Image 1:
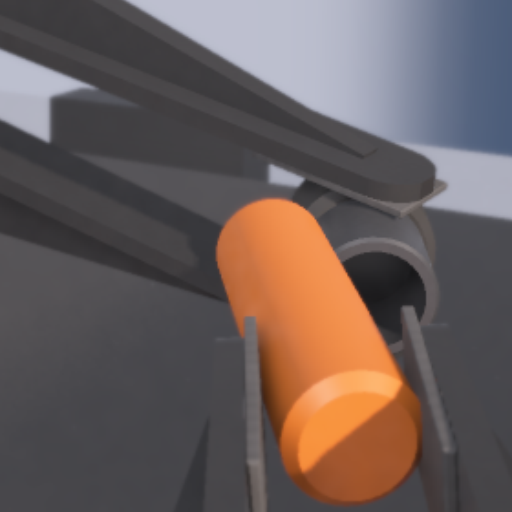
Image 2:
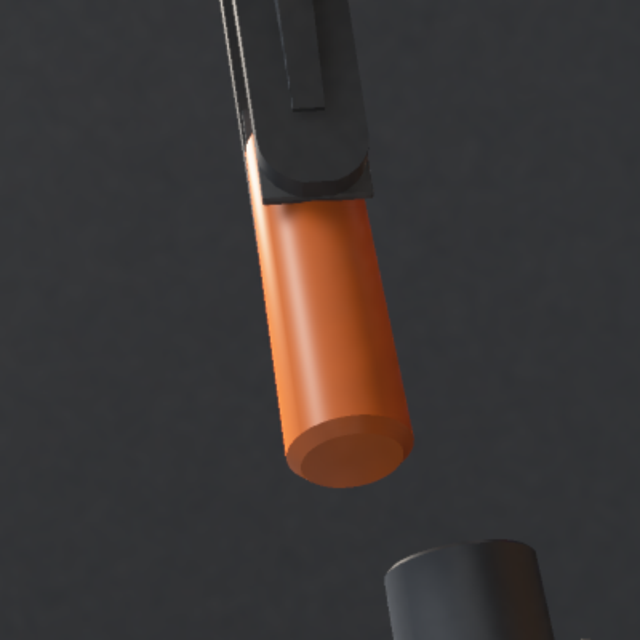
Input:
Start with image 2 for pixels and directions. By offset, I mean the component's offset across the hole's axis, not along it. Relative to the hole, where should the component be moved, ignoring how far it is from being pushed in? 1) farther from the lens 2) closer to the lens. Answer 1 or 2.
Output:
1

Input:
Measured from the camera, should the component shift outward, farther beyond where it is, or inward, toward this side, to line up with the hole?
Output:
Outward

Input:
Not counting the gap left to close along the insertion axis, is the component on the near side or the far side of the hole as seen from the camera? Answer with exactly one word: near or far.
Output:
near

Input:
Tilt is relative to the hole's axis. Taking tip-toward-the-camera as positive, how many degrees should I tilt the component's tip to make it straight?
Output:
-8 degrees

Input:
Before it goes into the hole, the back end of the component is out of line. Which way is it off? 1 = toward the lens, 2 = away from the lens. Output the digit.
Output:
2

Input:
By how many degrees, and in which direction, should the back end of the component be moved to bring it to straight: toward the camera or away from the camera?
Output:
8°, toward the camera

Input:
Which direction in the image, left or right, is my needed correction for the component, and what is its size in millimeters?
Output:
Right, 8 mm
